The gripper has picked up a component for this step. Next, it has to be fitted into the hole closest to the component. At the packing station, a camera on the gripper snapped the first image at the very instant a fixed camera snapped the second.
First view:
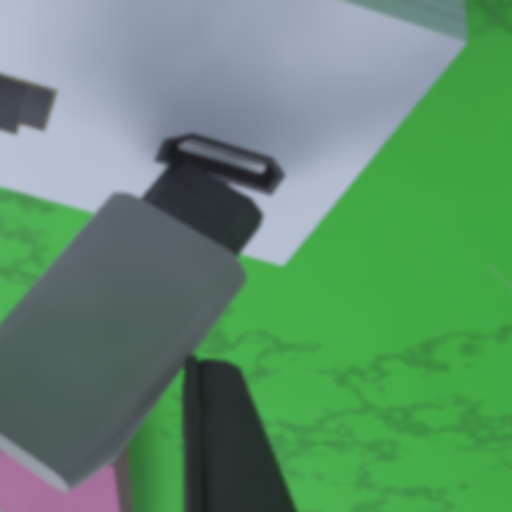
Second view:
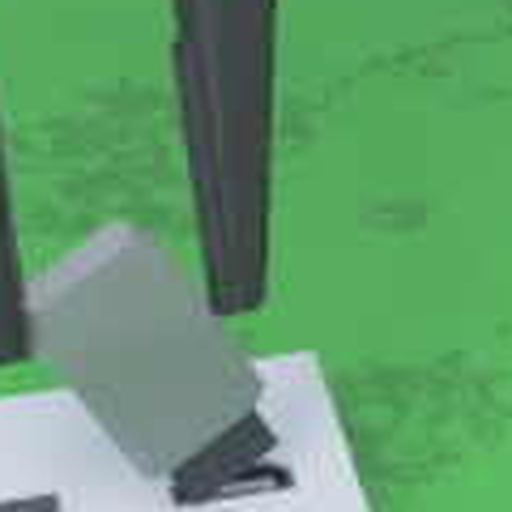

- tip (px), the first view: [217, 188]
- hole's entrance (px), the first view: [222, 162]
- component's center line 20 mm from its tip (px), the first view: [127, 300]
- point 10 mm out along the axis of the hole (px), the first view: [216, 225]
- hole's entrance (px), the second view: [231, 482]
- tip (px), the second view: [232, 467]
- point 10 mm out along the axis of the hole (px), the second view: [226, 419]
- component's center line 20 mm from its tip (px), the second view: [161, 376]
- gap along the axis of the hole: 3.3 mm
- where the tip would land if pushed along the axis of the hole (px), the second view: [233, 488]
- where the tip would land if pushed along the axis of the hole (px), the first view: [219, 168]
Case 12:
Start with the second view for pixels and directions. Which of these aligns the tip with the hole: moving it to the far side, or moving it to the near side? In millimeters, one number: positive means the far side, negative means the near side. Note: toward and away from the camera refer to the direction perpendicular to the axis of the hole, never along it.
1.3
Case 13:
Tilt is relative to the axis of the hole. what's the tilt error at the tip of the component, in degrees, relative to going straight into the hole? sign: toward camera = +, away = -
-13°
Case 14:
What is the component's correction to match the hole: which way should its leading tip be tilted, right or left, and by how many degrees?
Left, 24 degrees
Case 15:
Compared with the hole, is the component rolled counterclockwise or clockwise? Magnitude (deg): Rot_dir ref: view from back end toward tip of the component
13° counterclockwise
